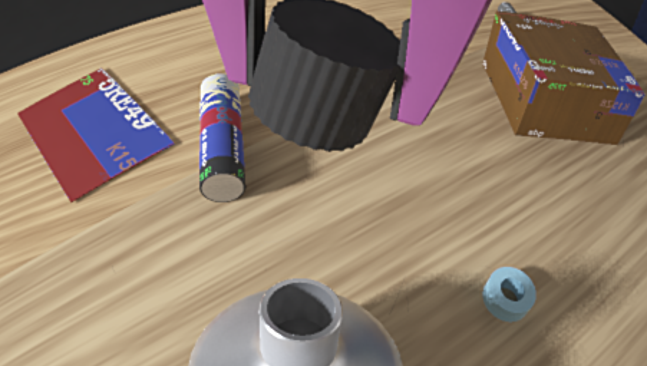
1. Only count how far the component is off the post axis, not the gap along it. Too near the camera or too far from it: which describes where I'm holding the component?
Too far from it.

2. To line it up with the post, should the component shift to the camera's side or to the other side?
the camera's side

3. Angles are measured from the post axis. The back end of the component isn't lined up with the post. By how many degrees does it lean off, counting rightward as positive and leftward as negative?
+15°

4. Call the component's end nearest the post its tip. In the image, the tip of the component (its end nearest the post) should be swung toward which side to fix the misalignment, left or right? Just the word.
right

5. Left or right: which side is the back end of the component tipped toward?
Right

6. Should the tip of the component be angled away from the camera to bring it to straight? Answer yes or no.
no

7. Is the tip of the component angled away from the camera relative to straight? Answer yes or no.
yes

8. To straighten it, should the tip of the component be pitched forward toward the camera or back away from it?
The tip should be pitched forward toward the camera.
